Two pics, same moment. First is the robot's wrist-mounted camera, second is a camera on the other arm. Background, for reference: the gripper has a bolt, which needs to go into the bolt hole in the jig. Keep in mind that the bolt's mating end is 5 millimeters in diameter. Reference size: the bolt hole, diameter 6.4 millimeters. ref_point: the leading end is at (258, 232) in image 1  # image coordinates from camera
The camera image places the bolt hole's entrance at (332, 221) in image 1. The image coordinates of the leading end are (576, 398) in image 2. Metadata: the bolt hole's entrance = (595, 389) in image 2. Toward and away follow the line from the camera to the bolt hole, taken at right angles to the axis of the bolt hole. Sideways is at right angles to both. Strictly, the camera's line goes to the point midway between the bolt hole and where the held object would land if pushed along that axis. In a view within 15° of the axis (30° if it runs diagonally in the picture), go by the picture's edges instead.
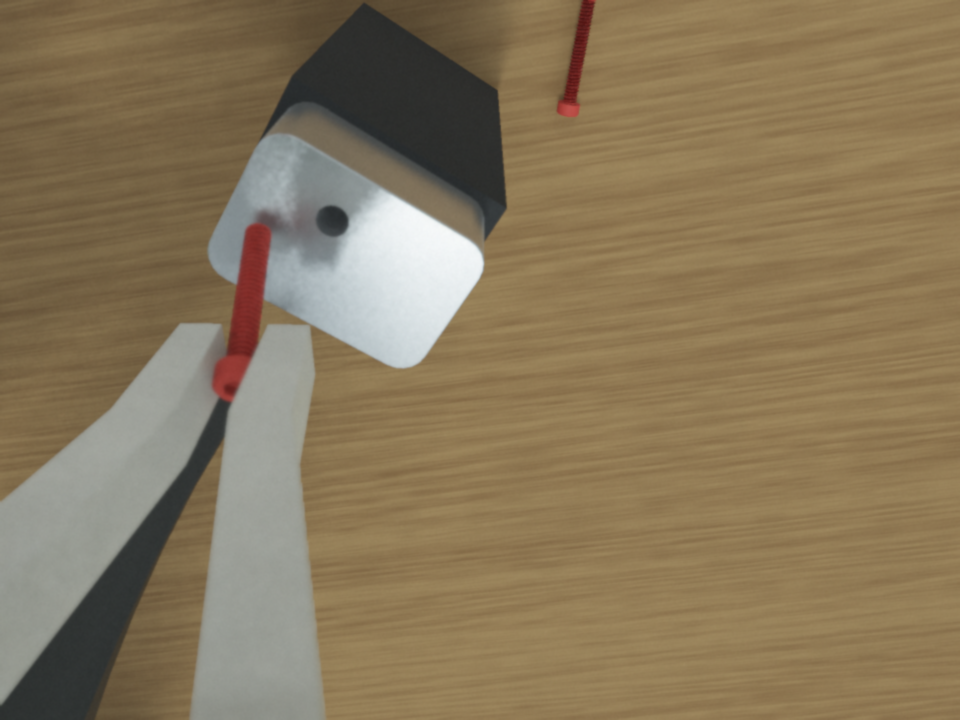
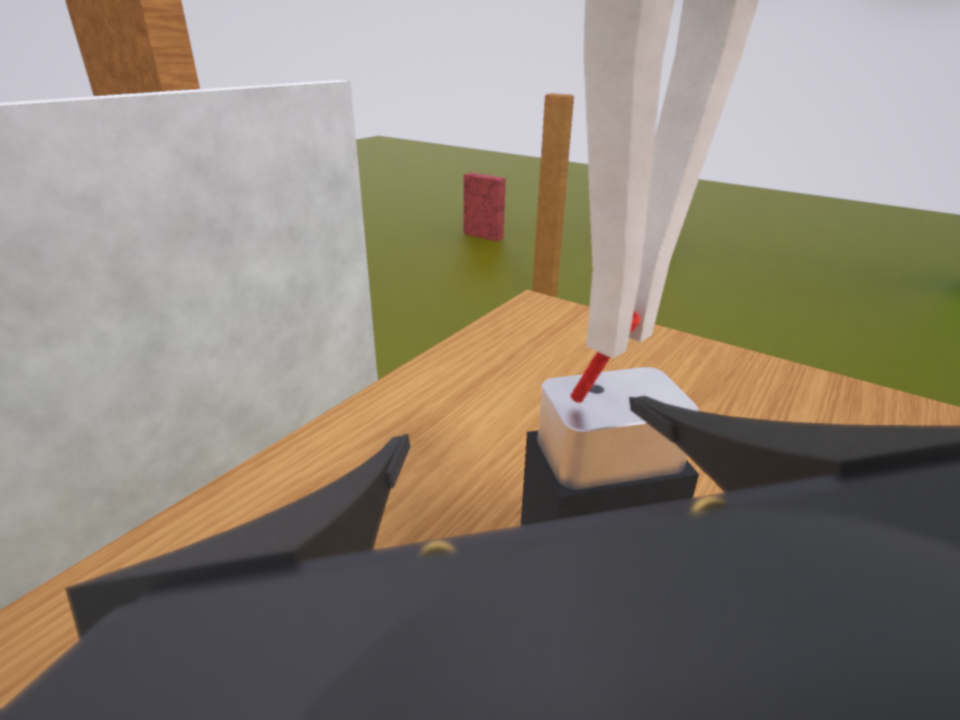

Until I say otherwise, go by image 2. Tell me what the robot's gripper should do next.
Swing the bolt's back end 20° to the left and 7° away from the viewer, pivoting on its leading end. Shift the bolt 6.1 mm to the right and 12.2 mm away from the viewer. Then guide it straight in.
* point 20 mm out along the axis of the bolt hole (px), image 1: (313, 263)
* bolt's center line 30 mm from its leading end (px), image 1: (241, 353)
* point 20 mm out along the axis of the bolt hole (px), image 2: (602, 339)
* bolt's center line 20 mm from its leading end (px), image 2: (602, 355)
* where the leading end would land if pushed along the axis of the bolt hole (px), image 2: (575, 405)
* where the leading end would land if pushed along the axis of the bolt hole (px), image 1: (262, 226)

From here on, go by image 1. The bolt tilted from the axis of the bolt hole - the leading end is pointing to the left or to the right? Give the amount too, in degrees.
left, 15°
